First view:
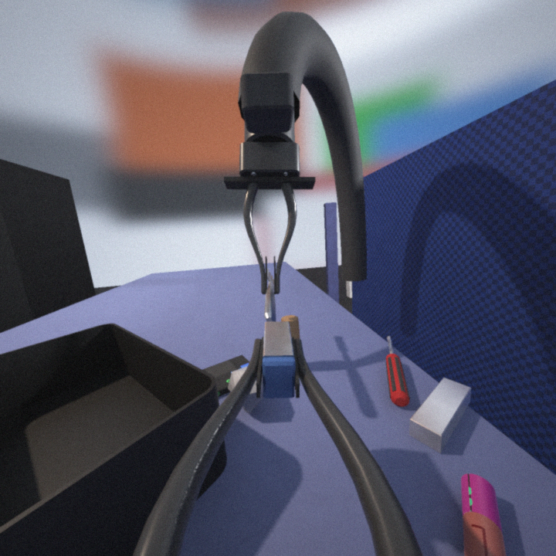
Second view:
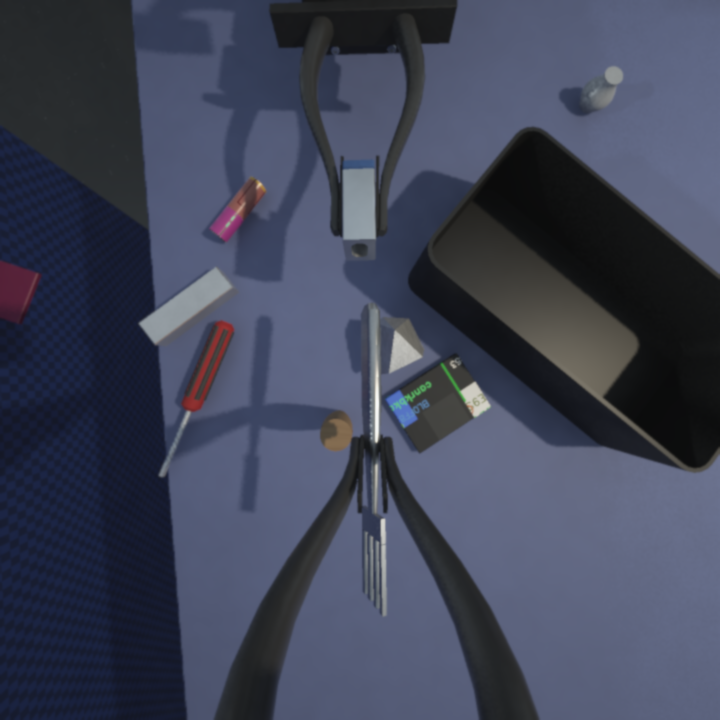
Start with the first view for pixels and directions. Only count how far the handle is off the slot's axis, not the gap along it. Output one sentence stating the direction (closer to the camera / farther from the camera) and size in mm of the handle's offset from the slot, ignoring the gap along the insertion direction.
The handle is 3.2 mm farther from the camera.
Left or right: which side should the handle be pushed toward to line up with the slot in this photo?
right
